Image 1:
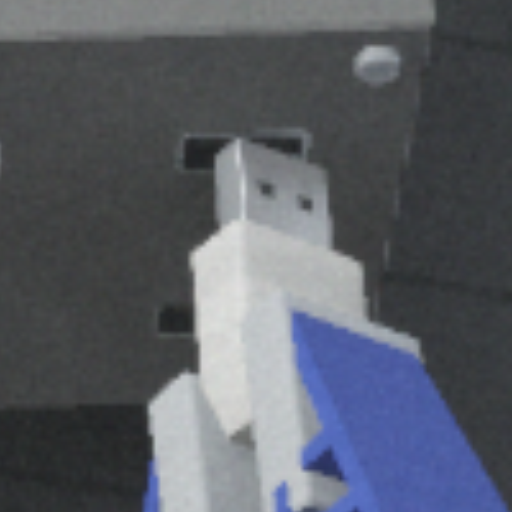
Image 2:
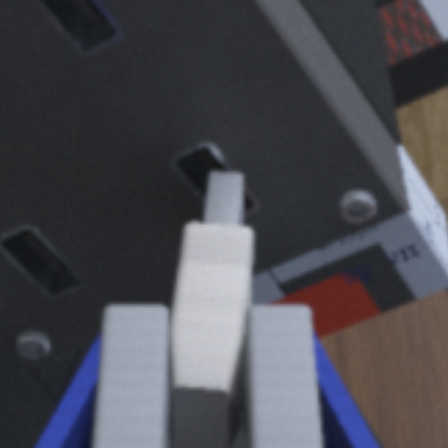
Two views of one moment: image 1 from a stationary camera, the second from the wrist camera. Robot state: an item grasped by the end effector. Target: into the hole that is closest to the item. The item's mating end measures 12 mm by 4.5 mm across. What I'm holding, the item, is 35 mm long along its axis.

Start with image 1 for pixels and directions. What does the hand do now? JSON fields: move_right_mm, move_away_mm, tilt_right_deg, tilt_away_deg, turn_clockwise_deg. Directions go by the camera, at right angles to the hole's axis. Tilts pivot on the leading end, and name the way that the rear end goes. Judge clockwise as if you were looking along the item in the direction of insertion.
{"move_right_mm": -2.8, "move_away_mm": -0.5, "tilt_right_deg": 3, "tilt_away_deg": -5, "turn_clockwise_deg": -31}
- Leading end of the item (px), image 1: (269, 162)
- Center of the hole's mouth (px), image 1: (242, 152)
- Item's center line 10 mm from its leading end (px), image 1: (275, 241)
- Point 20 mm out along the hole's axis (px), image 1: (263, 301)
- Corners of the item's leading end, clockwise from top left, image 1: (212, 155), (238, 135), (326, 168), (300, 188)
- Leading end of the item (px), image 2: (226, 204)
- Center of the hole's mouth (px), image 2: (215, 183)
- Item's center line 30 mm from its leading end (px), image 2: (204, 388)
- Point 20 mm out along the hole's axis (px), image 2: (216, 296)
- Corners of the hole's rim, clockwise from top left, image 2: (173, 160), (207, 144), (256, 206), (222, 221)
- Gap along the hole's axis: 1 mm
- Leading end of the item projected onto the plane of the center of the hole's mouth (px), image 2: (226, 197)
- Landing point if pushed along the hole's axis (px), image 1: (268, 151)
